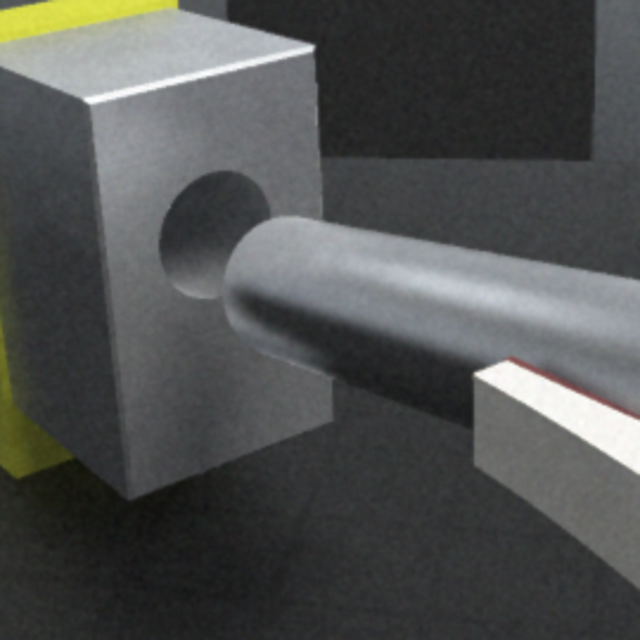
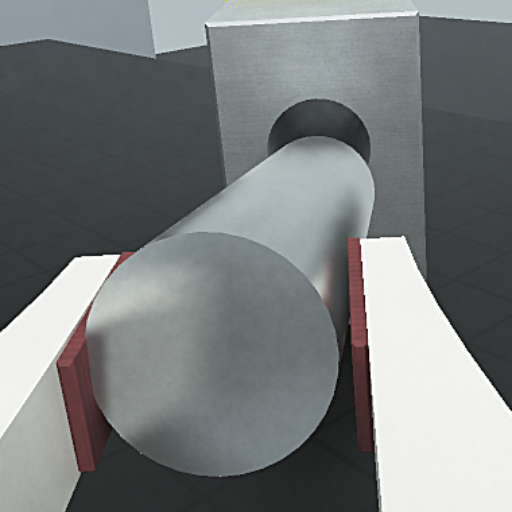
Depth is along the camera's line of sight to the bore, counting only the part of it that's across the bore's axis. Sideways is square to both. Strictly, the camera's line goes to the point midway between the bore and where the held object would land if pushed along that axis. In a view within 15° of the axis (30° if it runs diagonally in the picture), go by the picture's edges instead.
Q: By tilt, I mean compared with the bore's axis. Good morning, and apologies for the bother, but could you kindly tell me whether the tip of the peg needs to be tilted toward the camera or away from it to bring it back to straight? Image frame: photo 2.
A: Toward
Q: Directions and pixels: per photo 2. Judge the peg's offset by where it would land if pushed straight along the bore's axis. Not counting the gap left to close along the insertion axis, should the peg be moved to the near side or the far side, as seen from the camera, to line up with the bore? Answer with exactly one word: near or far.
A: near
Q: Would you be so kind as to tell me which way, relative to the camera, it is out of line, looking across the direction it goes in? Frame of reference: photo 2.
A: Away from the camera
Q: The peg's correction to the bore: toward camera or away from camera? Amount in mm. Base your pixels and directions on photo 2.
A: Toward camera, 4.2 mm.
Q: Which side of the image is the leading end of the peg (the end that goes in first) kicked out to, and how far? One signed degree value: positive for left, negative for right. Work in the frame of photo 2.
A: -5.3°
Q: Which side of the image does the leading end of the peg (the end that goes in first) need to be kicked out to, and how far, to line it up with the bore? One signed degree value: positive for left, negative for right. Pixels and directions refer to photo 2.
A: 5.3°
